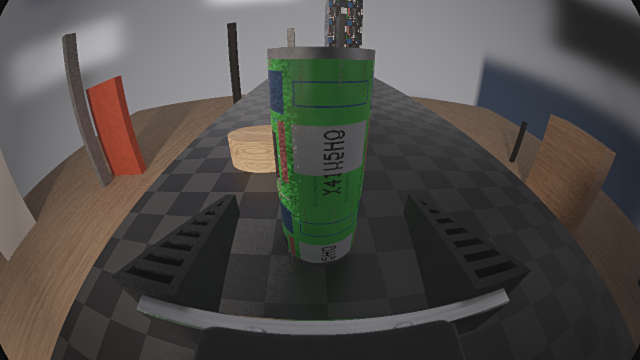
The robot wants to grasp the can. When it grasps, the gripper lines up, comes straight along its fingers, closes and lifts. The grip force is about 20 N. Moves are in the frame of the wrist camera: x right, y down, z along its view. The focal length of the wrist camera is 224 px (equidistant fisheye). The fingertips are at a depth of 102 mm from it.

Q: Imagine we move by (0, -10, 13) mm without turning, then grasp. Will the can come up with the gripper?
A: No.
